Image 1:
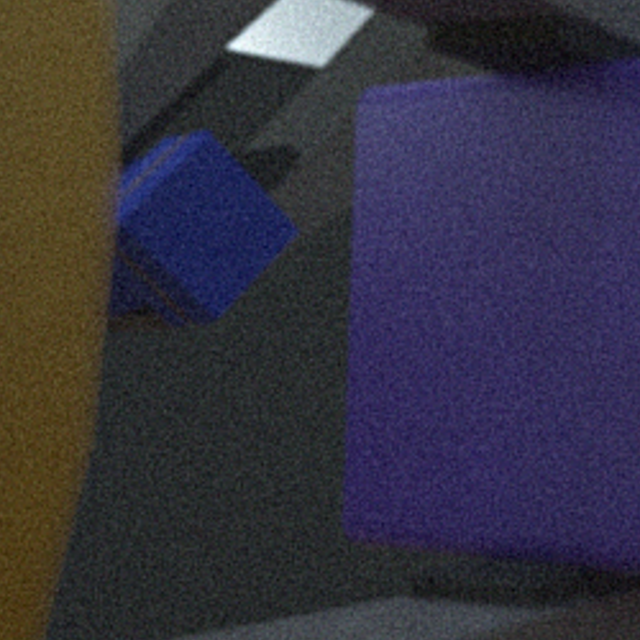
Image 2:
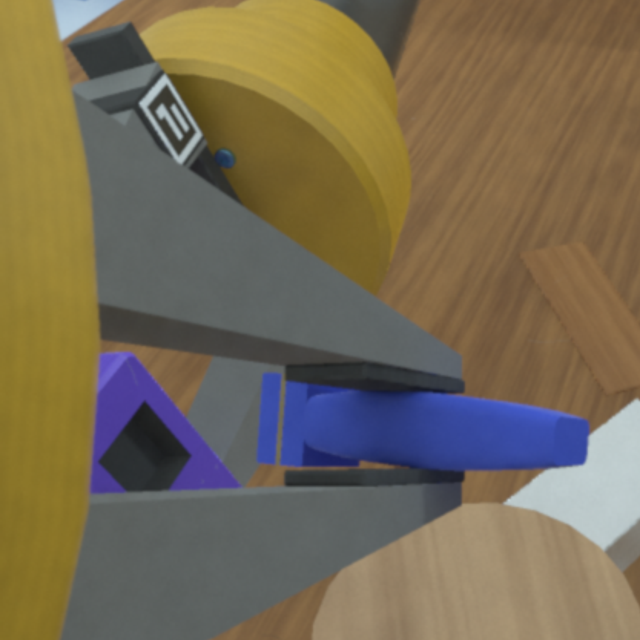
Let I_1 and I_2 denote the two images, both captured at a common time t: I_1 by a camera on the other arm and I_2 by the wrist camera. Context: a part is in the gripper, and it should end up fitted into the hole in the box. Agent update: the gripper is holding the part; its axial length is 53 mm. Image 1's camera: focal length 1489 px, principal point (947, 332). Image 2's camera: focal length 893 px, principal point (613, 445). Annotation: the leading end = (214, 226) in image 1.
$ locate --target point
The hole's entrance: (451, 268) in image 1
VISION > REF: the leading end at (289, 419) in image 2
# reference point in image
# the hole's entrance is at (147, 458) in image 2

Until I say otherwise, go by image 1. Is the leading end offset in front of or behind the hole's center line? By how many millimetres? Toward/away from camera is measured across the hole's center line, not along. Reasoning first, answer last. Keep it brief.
Image 1: leading end at (214, 226), hole at (451, 268)
Image 2: leading end at (289, 419), hole at (147, 458)
Let g be the gap along the axis, d the offset away from image 1's camera, and s the offset downward in image 1
s ≈ -5.2 mm
In image 1 it looks 24.1 mm out along the axis: 0.69 g - 0.73 d - 0.02 s = 24.1
In image 2 it looks -6.0 mm across the axis (down is positive): 0.64 d + 0.77 s = -6.0
Solving: g = 31.5 mm, d = -3.1 mm
=> in front, 3.1 mm
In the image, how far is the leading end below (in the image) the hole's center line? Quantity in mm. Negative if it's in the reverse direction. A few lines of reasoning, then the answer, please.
Leading end at (214, 226), hole at (451, 268)
Gap along the axis ≈ 31.6 mm
Pushed straight in, it lands at (423, 216)
Its miss has a component of 52.6 px toward the top of the picture
Scale that way ≈ 10.16 px/mm
Offset = 52.6 / 10.16 = 5.2 mm
=> -5.2
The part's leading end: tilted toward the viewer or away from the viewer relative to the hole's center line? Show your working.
Leading end at (214, 226)
10 mm back along its center line: (165, 232)
If it were straight, that would be at (155, 229)
The difference has a component of 9.2 px away from the viewer
At about 8.42 px/mm, that's 9.2 / 8.42 = 1.1 mm
Its tail end leans asin(1.1 / 10) = 6° that way, so its leading end points toward the viewer
=> toward
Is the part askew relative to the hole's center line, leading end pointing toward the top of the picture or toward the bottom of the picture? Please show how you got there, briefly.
Leading end at (214, 226)
10 mm back along its center line: (165, 232)
If it were straight, that would be at (155, 229)
The difference has a component of 3.6 px toward the bottom of the picture
At about 9.03 px/mm, that's 3.6 / 9.03 = 0.4 mm
Its tail end leans asin(0.4 / 10) = 2° that way, so its leading end points toward the top of the picture
=> up
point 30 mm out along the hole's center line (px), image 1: (253, 273)
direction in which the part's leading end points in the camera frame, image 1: [0.82, -0.03, -0.57]
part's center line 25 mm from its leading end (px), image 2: (414, 429)
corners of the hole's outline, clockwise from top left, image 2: (144, 399), (192, 455), (150, 517), (97, 461)
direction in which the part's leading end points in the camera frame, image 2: [-0.93, -0.07, 0.36]
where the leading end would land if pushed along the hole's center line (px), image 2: (142, 425)
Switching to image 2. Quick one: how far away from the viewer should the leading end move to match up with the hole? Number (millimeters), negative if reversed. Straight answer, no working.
0.7
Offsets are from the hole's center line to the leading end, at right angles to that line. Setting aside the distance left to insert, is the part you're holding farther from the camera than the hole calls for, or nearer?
Nearer
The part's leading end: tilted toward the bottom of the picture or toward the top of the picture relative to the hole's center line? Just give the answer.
up
